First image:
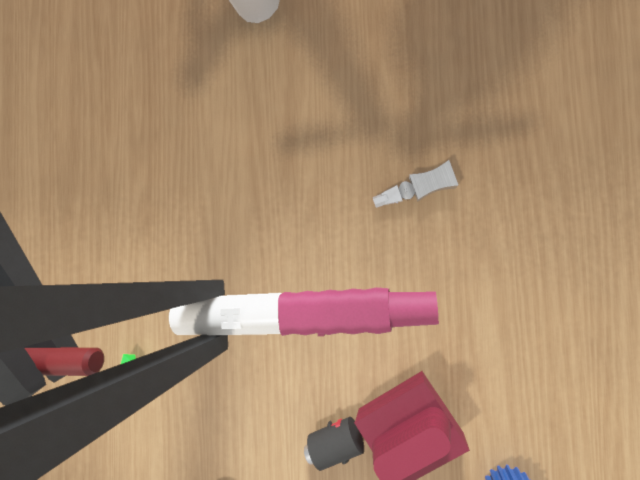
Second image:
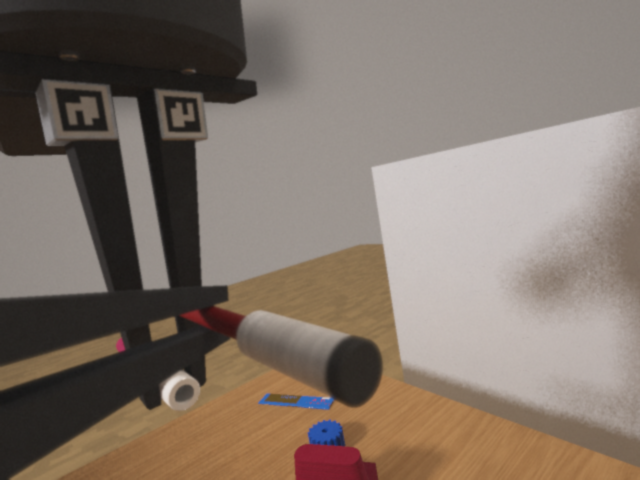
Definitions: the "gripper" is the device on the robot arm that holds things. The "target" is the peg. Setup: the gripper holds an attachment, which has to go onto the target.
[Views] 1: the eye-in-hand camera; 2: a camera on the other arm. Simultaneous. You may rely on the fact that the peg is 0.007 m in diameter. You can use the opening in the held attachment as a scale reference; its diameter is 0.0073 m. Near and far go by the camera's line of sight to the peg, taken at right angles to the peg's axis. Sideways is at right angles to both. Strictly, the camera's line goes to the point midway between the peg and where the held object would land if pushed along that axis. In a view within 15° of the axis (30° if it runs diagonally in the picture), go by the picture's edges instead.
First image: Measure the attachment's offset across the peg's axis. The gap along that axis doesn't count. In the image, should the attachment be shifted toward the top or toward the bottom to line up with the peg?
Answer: Toward the bottom
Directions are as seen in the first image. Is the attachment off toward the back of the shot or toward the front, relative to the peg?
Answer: Toward the back
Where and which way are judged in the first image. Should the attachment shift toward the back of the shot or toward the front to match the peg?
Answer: Toward the front
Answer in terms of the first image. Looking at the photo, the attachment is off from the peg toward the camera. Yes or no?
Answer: No
